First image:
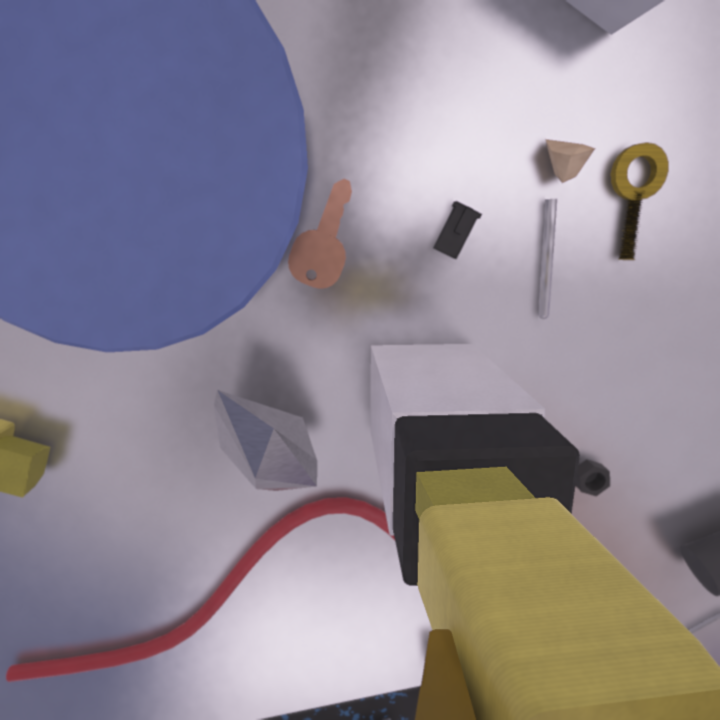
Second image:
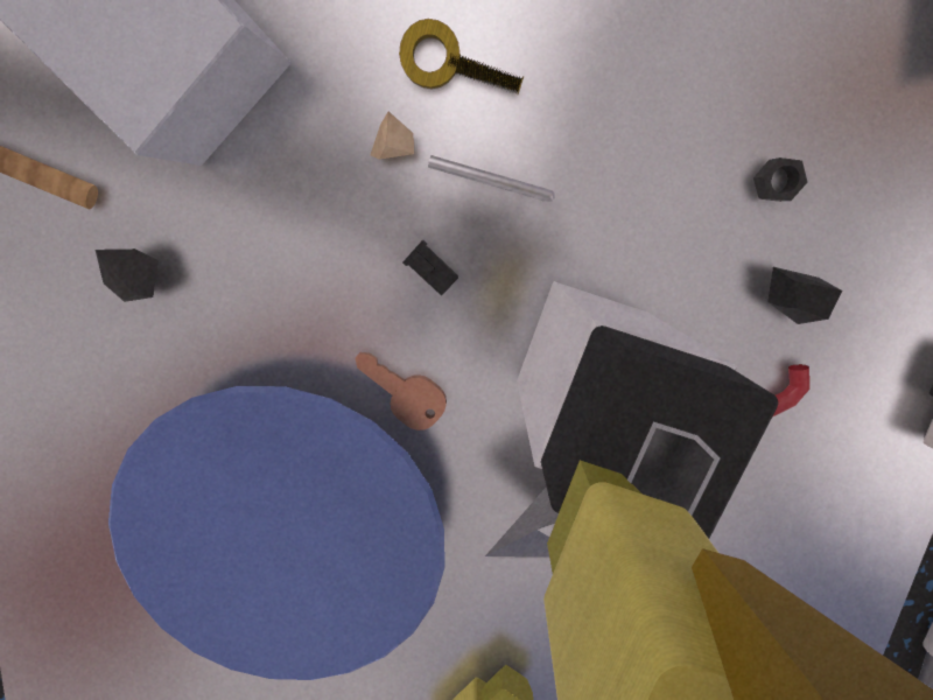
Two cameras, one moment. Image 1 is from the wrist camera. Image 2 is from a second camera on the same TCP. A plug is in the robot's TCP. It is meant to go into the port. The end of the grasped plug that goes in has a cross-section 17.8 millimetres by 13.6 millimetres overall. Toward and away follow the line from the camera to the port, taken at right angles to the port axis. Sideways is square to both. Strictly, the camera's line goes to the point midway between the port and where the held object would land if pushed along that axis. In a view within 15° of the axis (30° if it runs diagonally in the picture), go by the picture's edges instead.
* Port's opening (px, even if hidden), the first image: (476, 534)
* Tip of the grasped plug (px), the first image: (459, 500)
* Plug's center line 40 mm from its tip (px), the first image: (569, 675)
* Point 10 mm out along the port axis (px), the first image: (490, 564)
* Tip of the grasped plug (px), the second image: (597, 513)
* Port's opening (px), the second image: (669, 476)
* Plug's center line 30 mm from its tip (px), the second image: (641, 627)
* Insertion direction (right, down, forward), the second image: [0.03, -0.26, 0.97]
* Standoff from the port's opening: 10.3 mm
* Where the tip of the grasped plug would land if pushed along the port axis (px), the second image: (586, 485)
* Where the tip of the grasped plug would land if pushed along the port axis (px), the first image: (447, 474)
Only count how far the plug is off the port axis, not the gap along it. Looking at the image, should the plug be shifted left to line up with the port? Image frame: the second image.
No
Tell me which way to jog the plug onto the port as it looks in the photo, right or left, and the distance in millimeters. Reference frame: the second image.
Right, 15.8 millimeters
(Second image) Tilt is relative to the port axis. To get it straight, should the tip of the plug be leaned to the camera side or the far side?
Lean it 5° to the camera side.
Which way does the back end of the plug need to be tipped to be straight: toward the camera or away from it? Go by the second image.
The back end needs to be tipped away from the camera.
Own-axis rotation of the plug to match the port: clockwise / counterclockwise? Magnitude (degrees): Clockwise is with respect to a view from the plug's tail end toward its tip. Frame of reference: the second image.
0°
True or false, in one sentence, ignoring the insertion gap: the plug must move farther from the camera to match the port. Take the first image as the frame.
True, it must move farther from the camera.
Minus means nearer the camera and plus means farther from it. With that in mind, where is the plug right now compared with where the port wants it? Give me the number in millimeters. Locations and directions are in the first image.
-17.1 mm
